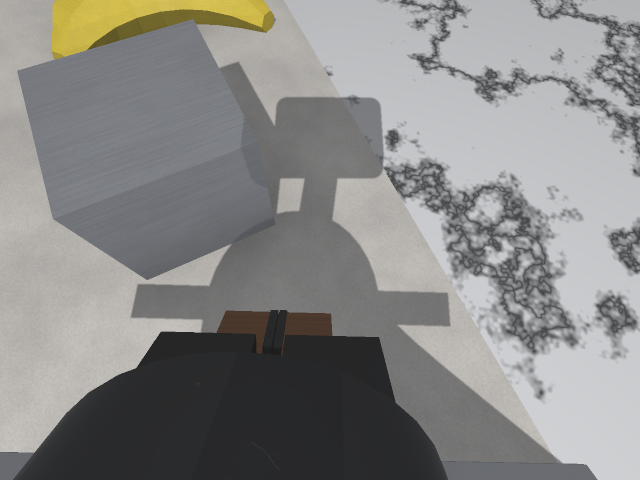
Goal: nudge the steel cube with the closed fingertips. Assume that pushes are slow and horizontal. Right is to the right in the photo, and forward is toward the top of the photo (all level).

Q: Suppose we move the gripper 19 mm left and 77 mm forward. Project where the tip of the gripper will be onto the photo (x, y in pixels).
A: (240, 130)

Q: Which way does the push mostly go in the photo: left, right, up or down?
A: up

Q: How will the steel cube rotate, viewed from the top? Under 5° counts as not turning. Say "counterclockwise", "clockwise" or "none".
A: counterclockwise

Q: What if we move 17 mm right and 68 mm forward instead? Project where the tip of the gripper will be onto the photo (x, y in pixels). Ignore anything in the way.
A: (331, 150)

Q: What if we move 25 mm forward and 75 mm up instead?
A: (245, 70)

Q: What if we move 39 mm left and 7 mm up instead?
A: (144, 326)
